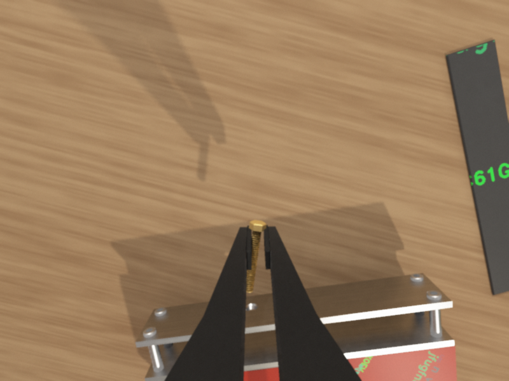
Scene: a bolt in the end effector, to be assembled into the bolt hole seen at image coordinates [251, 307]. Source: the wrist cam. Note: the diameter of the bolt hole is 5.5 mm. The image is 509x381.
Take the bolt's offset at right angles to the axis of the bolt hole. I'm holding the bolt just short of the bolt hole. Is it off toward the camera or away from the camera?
It's off toward the camera.
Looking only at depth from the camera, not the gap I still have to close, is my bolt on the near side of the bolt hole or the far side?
It's on the near side.
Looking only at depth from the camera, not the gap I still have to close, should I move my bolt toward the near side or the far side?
Toward the far side.
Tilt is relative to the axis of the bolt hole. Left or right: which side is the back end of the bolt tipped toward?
Right
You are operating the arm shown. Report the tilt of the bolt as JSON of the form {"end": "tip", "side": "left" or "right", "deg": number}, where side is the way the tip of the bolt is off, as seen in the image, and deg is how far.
{"end": "tip", "side": "left", "deg": 16.4}
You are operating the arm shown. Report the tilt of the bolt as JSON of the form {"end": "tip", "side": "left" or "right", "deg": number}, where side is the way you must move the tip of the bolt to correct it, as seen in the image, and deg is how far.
{"end": "tip", "side": "right", "deg": 16.4}
